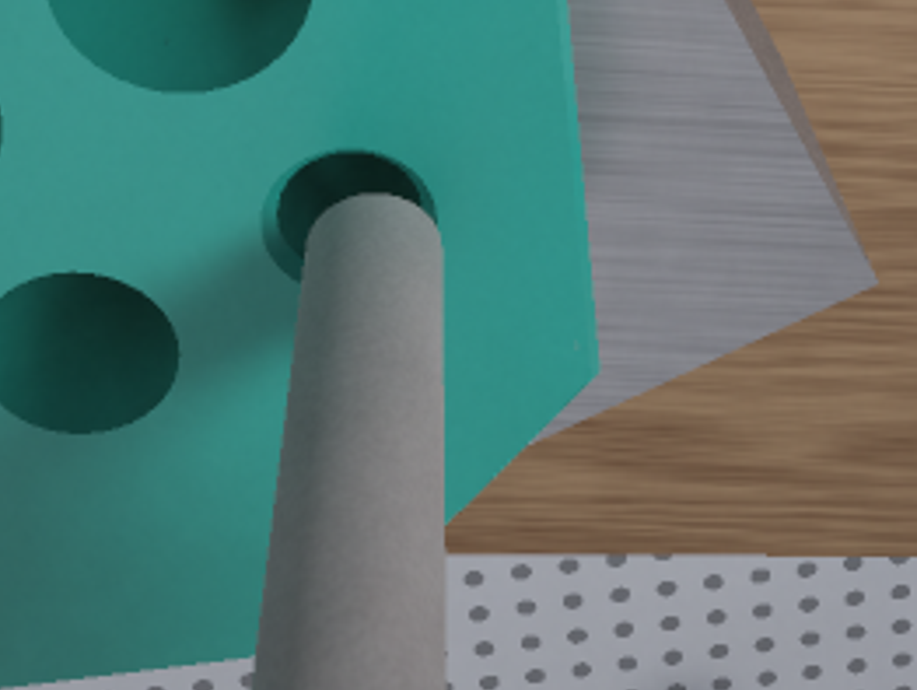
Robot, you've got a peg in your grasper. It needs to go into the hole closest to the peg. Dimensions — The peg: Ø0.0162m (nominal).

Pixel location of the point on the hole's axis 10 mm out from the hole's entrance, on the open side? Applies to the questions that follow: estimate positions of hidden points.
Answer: (344, 283)

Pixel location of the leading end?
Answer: (374, 246)

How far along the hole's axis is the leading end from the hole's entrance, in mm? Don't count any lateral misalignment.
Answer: 2.8 mm

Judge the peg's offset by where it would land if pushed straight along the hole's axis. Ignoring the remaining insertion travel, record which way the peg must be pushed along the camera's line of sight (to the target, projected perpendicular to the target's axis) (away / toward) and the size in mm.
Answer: Toward, 0.8 mm

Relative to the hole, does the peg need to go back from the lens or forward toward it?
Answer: Forward toward the lens, 0.8 mm.

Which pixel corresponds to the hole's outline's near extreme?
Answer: (353, 161)

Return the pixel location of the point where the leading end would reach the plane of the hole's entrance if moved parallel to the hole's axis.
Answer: (375, 229)

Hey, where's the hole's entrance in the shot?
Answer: (349, 223)

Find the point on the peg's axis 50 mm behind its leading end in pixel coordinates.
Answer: (350, 658)

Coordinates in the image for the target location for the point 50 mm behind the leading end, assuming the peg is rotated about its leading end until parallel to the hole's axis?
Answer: (350, 658)

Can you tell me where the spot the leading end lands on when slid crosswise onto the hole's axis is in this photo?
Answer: (347, 239)

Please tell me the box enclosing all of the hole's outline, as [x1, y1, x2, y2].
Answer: [275, 161, 422, 282]
